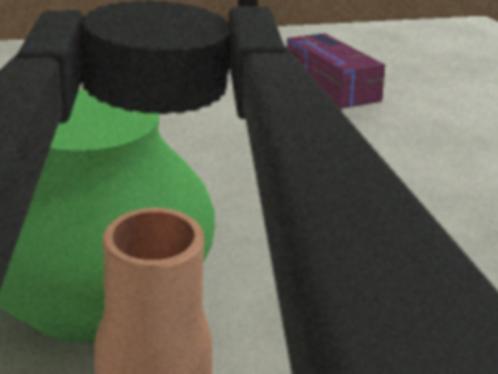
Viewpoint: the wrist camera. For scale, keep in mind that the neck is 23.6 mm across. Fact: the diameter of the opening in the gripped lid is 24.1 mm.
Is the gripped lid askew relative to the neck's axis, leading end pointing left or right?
left
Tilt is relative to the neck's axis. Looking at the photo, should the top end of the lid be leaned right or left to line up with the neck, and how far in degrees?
Left, 3.3°
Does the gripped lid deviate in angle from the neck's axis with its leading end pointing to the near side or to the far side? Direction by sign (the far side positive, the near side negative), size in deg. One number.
2.0
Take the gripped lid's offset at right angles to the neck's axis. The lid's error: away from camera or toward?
Toward the camera.
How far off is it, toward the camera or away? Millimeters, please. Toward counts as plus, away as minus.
+14.5 mm
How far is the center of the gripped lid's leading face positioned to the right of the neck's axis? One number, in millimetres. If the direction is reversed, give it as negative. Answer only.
0.2
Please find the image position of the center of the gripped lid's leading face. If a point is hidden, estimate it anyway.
[154, 81]
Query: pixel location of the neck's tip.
[153, 234]
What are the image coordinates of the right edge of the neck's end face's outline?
[201, 233]
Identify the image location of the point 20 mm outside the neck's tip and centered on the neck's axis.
[153, 156]
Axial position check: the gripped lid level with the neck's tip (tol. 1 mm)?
no
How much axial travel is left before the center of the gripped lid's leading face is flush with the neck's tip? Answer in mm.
44.0 mm
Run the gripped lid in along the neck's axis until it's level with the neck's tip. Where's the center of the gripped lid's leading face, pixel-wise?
[154, 274]
